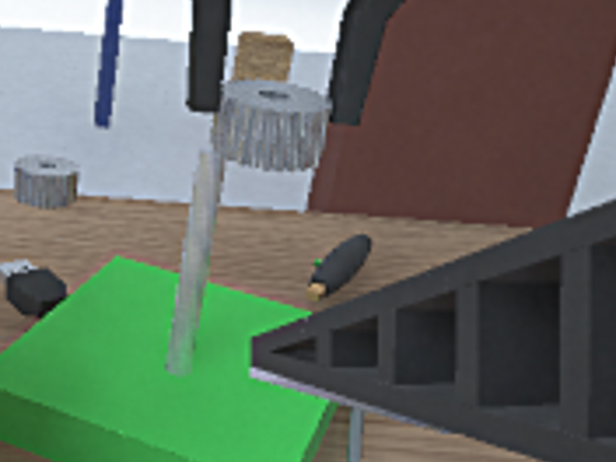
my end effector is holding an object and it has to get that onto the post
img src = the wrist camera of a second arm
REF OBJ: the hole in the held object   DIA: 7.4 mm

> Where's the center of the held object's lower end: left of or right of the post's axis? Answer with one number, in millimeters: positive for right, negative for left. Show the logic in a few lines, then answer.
Bottom at (263, 151), post at (213, 150)
Gap along the axis ≈ 0.9 mm
Pushed straight on, it lands at (263, 155)
Its miss has a component of 49.8 px right
Scale that way ≈ 4.22 px/mm
Offset = 49.8 / 4.22 = 11.8 mm
So: 11.8
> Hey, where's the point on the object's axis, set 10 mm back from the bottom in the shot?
(271, 112)
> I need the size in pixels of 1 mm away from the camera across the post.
1.3
